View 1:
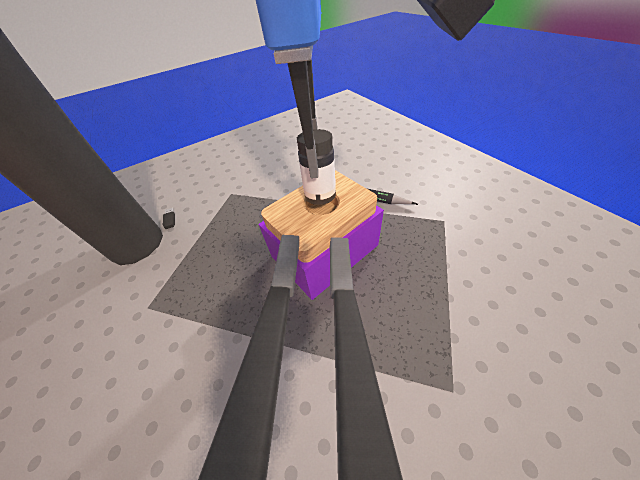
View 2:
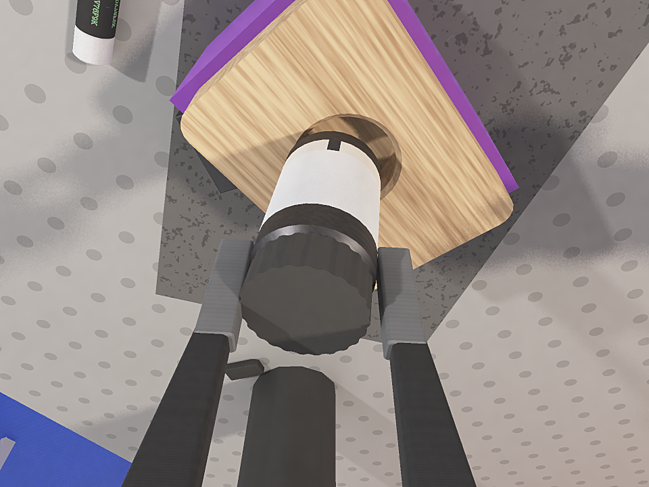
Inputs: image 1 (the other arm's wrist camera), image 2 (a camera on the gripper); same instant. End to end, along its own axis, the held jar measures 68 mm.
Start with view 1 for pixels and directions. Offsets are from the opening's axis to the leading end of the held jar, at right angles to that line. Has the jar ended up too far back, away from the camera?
Yes

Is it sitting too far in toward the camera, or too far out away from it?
Too far out away from it

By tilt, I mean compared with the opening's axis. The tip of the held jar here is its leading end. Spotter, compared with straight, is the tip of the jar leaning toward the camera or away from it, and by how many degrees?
Toward the camera, 6°

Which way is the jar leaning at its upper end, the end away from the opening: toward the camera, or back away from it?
Back away from it

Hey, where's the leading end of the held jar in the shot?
(320, 196)

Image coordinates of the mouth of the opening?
(321, 201)

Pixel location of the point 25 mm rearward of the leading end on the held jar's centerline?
(318, 177)

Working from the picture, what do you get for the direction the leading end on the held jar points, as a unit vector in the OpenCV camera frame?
[0.08, 0.71, 0.70]

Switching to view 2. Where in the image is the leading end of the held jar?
(332, 173)

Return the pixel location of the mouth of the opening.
(346, 166)

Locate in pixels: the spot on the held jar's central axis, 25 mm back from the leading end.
(324, 213)

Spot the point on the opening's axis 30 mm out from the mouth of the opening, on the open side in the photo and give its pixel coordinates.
(348, 214)

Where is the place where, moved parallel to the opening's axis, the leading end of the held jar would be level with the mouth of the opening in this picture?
(332, 167)

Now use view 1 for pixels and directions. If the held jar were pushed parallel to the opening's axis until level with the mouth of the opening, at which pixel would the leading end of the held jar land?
(320, 199)
